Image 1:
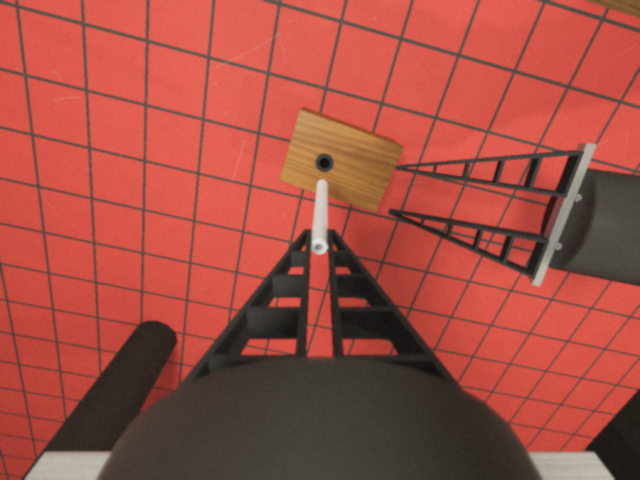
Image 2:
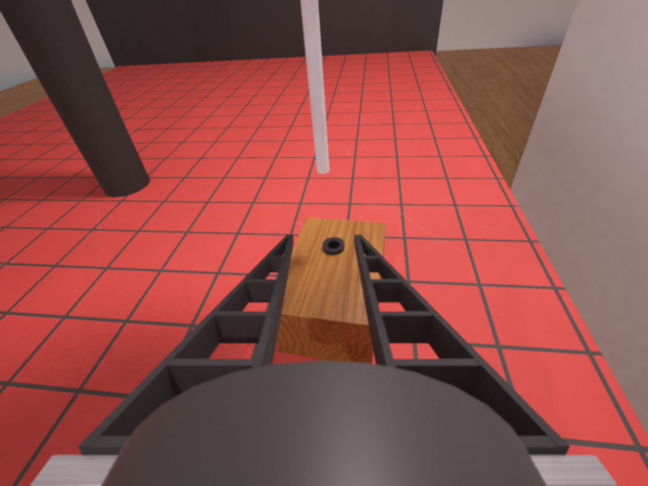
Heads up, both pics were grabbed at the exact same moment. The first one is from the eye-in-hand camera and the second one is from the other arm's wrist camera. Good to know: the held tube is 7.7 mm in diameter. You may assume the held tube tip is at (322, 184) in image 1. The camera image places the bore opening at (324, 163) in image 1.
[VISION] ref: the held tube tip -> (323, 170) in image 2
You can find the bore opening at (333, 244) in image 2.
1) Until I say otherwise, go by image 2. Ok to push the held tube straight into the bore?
Not yet. Move the held tube 3.3 mm right and 1.8 mm towards the camera. Then slide it straight in.
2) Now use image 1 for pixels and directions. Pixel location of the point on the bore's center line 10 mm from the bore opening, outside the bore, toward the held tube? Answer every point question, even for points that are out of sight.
(324, 165)
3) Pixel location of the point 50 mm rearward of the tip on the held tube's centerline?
(321, 207)
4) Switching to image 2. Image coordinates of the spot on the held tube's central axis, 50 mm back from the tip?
(315, 82)
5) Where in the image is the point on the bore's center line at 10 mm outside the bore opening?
(332, 233)
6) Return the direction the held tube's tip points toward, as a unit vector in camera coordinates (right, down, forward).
[0.07, 0.76, 0.65]
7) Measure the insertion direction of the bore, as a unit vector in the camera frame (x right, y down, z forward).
[0.07, 0.75, 0.66]
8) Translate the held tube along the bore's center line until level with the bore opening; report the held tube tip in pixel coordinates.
(328, 242)
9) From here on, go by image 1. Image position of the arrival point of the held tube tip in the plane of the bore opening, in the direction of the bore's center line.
(322, 166)
